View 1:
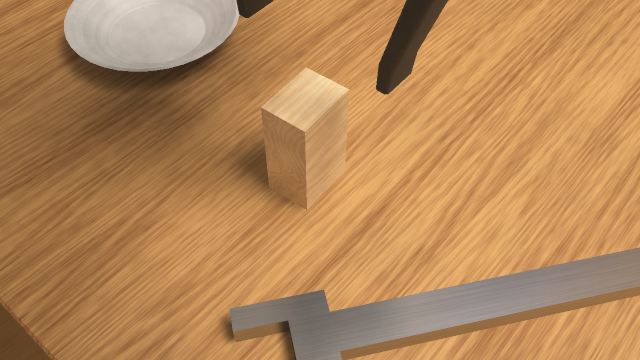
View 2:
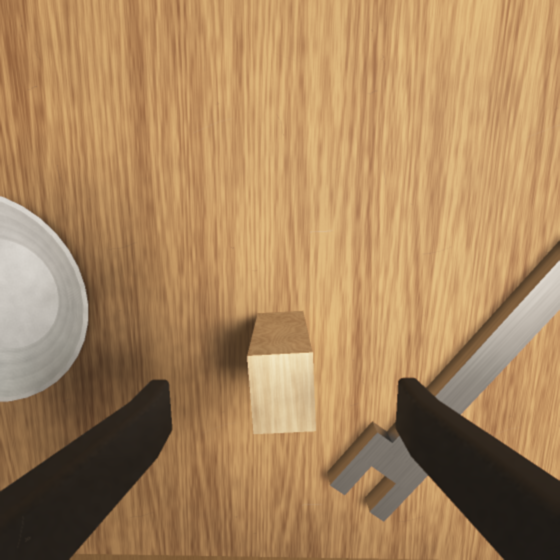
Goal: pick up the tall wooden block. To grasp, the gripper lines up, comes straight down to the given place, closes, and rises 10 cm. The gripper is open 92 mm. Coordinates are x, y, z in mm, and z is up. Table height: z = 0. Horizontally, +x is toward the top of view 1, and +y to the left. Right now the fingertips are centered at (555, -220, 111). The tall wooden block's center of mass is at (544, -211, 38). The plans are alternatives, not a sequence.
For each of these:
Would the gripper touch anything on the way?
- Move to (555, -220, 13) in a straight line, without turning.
No
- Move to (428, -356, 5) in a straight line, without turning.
Yes
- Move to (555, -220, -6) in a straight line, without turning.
Yes
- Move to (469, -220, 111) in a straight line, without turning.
No
